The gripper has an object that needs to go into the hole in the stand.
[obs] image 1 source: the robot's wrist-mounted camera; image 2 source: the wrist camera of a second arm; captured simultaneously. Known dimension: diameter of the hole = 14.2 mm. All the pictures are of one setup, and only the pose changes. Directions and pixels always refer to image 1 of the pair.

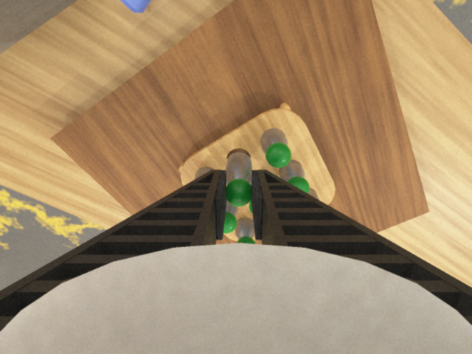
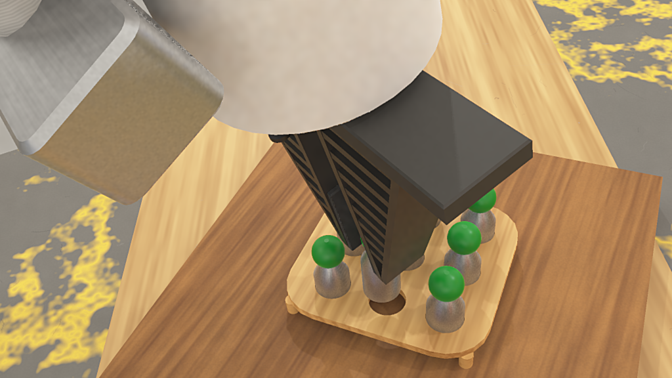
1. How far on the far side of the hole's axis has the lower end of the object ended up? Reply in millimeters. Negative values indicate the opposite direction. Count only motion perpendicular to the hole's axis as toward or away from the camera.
-2.0
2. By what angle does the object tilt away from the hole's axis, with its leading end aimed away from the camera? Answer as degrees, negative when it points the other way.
0
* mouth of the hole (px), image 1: (238, 159)
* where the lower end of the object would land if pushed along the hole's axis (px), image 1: (238, 156)
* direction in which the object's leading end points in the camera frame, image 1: [0.00, -0.50, 0.86]
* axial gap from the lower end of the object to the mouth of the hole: 9.0 mm

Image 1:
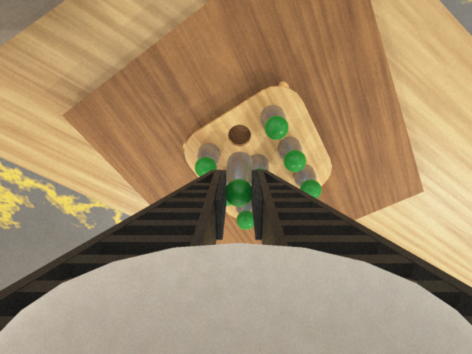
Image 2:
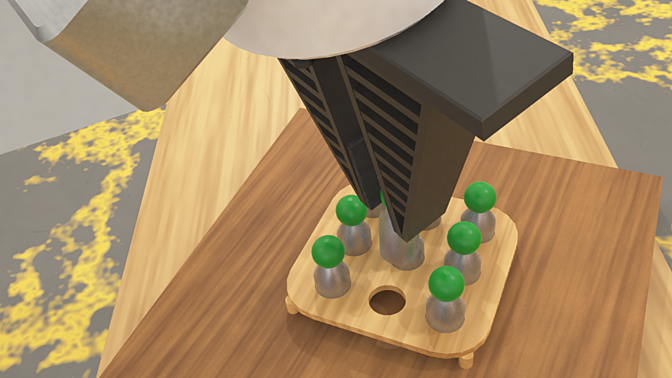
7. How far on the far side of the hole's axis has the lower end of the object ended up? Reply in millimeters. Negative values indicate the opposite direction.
6.6
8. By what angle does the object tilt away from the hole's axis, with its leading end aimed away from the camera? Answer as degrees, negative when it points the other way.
-1
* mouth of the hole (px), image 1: (239, 135)
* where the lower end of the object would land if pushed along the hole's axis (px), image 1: (239, 145)
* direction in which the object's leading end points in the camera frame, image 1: [0.02, -0.52, 0.85]
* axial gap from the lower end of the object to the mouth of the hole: 23.3 mm

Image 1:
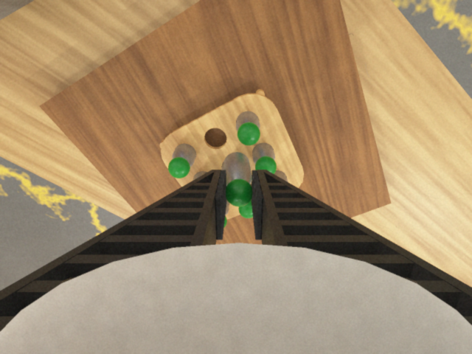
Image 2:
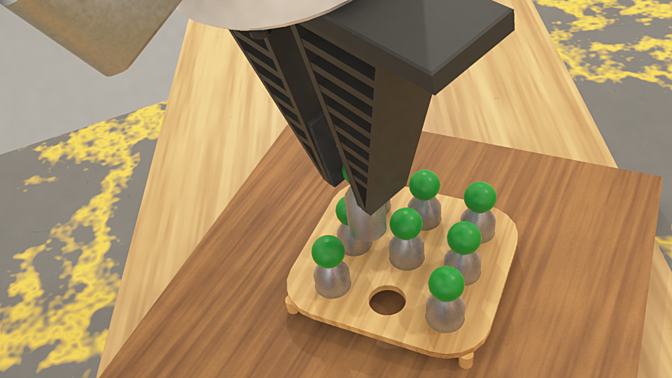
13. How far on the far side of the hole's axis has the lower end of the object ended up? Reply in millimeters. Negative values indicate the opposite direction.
2.2
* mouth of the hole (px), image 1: (215, 138)
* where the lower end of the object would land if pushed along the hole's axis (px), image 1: (236, 144)
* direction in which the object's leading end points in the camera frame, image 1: [-0.05, -0.51, 0.86]
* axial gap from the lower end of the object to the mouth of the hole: 26.0 mm

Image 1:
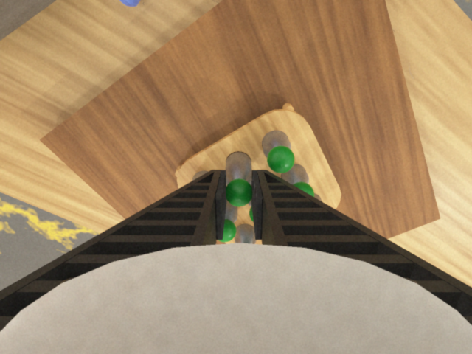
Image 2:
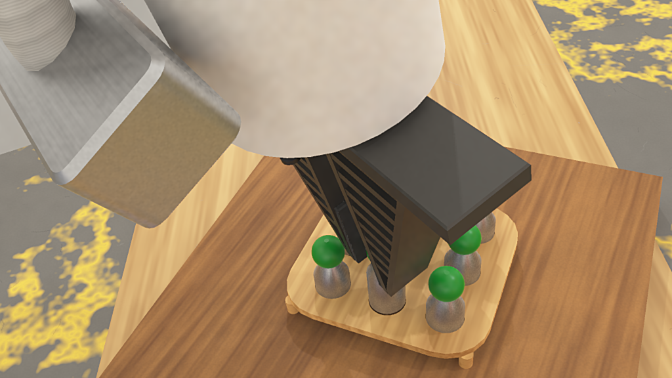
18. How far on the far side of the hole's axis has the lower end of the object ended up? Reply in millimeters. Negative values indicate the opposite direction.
0.1
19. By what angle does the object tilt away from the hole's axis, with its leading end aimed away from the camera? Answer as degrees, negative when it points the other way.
0
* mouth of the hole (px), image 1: (238, 163)
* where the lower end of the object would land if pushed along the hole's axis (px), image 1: (238, 163)
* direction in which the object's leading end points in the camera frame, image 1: [-0.01, -0.50, 0.86]
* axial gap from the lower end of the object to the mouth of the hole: 0.2 mm

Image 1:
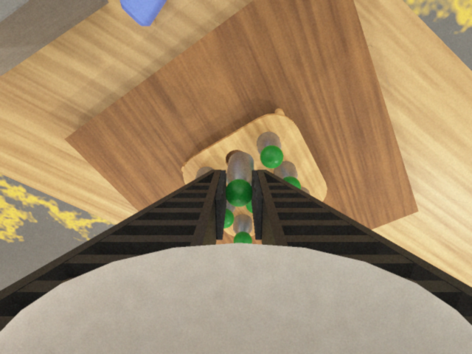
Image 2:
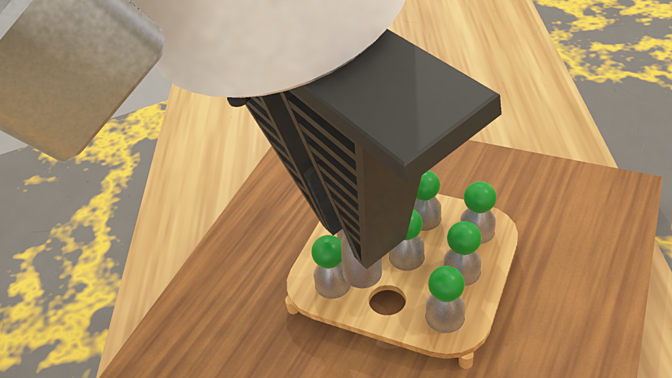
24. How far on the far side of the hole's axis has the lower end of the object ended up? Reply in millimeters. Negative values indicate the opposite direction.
-8.0
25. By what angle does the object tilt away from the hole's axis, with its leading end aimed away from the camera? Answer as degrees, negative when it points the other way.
-1
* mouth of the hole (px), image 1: (236, 160)
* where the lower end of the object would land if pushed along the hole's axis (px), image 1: (241, 148)
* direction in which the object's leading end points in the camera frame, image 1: [0.04, -0.52, 0.85]
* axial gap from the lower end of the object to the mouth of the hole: 19.2 mm

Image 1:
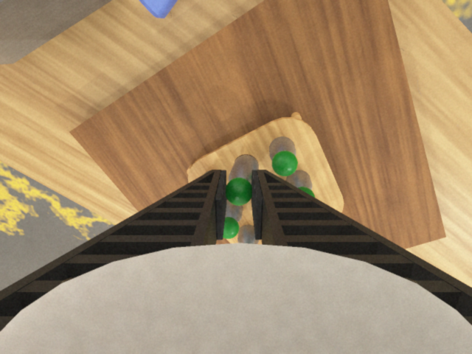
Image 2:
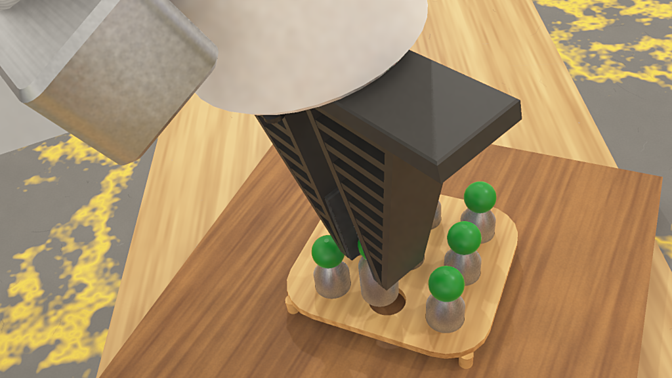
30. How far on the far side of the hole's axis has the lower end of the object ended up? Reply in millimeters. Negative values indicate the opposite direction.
-2.8
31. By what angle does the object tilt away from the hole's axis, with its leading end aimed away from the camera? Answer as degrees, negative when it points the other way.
2
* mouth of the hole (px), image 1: (246, 165)
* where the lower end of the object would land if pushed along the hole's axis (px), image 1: (247, 161)
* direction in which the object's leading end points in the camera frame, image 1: [0.14, -0.43, 0.89]
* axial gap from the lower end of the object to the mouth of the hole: 7.2 mm
